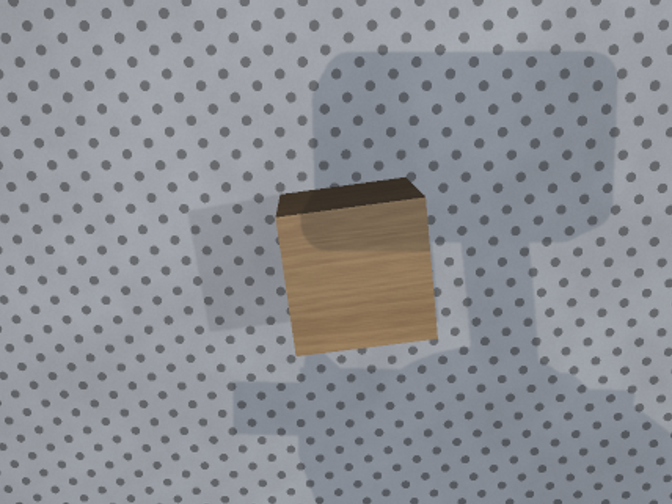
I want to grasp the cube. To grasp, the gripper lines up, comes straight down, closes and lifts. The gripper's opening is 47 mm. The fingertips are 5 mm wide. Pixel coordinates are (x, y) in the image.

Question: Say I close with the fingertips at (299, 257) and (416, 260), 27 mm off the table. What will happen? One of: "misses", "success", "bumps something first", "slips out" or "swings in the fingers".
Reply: bumps something first
